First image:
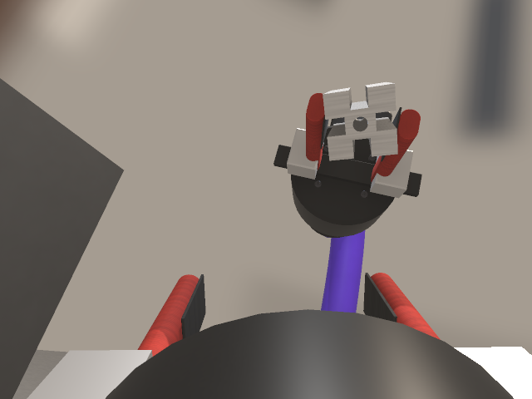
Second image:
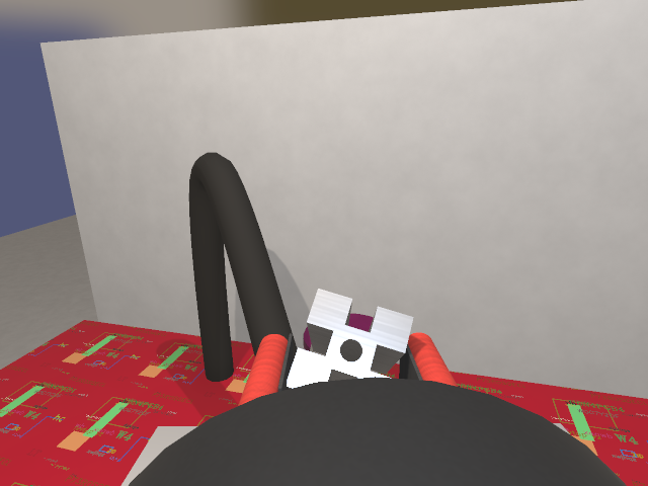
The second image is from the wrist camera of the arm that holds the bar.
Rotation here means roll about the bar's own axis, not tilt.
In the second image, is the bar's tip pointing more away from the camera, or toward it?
away
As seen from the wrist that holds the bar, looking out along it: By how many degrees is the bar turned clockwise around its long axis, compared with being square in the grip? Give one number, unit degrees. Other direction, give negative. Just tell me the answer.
18.1
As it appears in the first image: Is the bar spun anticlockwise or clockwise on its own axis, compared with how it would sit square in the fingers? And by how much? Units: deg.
anticlockwise, 18.1°
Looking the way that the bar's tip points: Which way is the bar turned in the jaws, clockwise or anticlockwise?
clockwise
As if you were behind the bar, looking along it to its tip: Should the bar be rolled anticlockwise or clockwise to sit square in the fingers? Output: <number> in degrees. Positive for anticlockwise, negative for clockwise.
18.1
